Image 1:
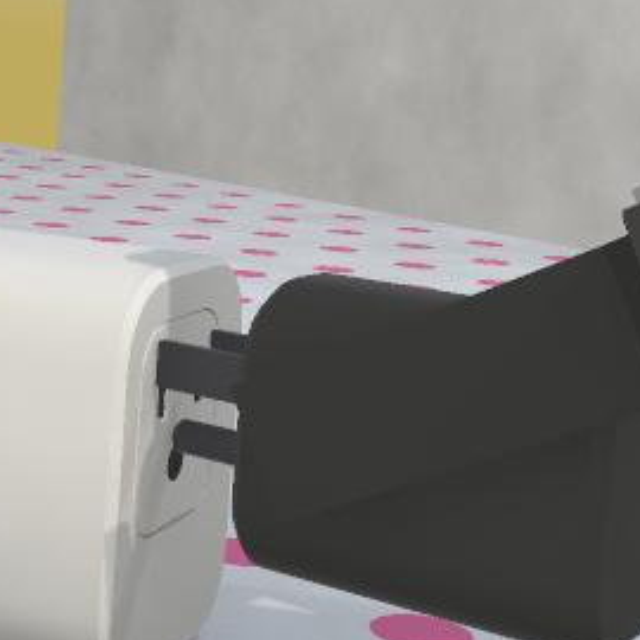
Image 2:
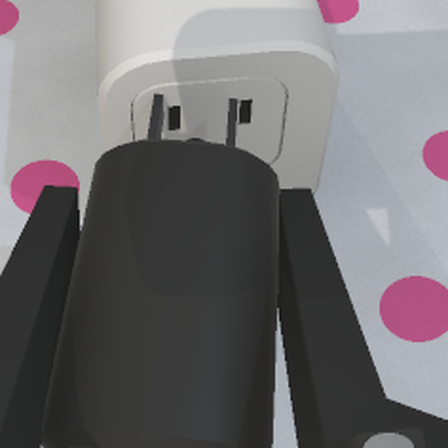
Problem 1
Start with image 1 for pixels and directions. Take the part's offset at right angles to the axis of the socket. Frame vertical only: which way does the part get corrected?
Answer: Toward the bottom
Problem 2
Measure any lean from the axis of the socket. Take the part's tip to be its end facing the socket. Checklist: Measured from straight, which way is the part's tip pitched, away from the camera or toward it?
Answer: The tip is pitched 11° away from the camera.
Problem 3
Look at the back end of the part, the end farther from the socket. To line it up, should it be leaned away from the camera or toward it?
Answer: Away
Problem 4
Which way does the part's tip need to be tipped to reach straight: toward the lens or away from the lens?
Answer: Toward the lens, by 11°.
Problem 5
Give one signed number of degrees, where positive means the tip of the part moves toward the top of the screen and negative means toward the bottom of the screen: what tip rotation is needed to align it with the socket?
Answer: -3
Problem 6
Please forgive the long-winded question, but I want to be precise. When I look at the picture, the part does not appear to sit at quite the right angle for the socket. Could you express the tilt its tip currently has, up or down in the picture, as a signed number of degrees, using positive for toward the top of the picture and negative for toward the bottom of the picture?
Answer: +3°
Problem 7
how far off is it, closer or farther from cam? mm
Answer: closer, 3.6 mm
